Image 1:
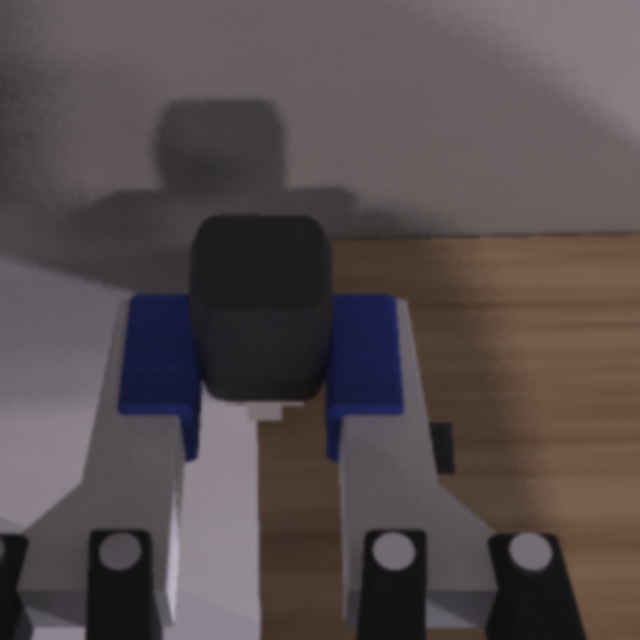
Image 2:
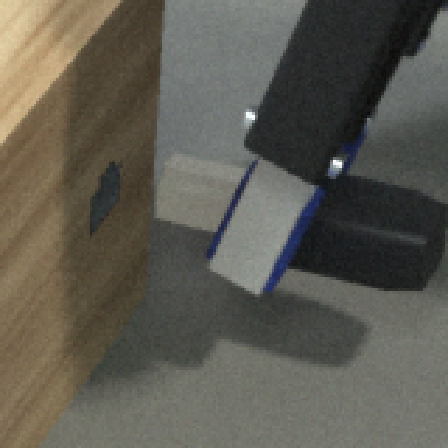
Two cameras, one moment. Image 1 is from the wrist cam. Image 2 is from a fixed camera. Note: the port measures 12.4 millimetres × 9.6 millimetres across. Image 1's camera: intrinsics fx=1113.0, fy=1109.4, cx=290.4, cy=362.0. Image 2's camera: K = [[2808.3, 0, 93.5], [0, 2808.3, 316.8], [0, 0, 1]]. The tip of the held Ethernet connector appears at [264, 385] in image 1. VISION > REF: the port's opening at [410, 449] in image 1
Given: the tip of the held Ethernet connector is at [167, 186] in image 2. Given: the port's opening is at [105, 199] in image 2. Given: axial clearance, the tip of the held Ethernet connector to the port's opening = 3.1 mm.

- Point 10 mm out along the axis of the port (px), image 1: [417, 430]
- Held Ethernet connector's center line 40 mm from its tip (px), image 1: [261, 292]
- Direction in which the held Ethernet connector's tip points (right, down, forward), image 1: [-0.01, 0.30, 0.95]
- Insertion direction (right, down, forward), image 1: [0.00, 0.35, 0.94]
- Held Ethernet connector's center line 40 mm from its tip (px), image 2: [382, 235]
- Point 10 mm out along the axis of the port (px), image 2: [159, 214]
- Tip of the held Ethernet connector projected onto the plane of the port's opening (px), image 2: [150, 181]
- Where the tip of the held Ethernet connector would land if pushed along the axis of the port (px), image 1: [265, 392]
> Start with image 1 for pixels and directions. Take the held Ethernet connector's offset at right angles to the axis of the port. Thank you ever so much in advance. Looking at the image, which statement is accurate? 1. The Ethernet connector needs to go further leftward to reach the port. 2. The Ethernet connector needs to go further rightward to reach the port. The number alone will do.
2
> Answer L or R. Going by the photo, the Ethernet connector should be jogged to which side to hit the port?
R
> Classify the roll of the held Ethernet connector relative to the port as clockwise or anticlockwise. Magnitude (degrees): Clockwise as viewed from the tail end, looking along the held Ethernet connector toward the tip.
Clockwise, 1 deg
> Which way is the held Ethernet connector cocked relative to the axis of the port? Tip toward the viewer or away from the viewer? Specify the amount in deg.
Away, 3 deg
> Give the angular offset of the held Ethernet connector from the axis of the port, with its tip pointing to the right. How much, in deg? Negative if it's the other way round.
-1
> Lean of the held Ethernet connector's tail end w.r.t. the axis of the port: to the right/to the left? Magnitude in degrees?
Right, 1 deg
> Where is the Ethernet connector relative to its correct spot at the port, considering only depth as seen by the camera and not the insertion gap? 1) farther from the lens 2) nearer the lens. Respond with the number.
1
